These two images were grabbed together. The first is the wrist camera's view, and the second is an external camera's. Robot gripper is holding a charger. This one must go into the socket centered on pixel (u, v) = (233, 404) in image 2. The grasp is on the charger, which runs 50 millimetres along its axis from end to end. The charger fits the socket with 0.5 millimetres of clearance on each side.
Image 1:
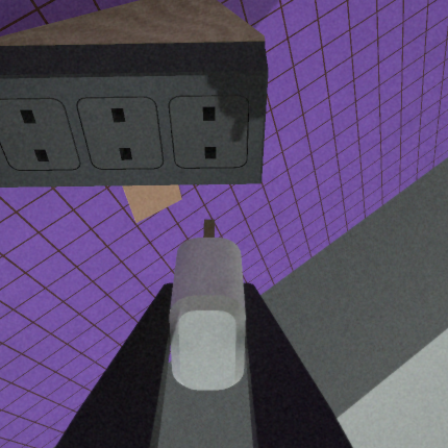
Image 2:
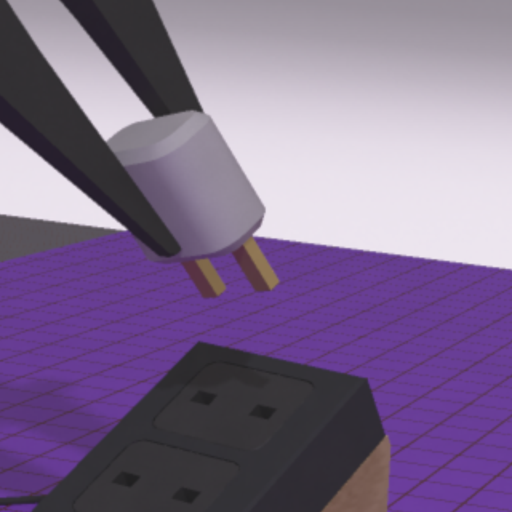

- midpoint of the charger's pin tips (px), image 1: (209, 249)
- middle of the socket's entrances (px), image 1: (209, 134)
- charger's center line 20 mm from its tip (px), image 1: (208, 284)
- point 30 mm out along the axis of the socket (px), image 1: (209, 185)
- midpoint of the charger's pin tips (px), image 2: (241, 291)
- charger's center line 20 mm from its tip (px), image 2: (203, 229)
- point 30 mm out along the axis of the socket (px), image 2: (201, 322)
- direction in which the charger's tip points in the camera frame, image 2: [0.41, 0.74, 0.53]
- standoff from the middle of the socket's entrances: 45 mm
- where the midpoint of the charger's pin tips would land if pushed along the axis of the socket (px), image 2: (287, 418)
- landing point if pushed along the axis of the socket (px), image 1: (210, 167)
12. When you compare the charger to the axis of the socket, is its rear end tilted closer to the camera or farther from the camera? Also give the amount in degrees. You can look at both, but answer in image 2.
13° farther
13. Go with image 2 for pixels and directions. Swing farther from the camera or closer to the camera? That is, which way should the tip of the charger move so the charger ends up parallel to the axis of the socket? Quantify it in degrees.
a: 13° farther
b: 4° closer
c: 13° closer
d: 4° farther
a
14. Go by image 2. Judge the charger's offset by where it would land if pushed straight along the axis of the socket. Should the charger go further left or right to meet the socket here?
left
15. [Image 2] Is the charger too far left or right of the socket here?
right
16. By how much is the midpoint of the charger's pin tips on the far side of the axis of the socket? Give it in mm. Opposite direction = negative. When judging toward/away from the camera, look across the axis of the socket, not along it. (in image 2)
-15
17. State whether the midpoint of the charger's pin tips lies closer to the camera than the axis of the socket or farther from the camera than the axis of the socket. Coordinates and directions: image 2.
closer
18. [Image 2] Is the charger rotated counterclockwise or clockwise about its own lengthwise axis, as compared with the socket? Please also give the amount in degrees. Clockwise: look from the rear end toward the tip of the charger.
1° clockwise
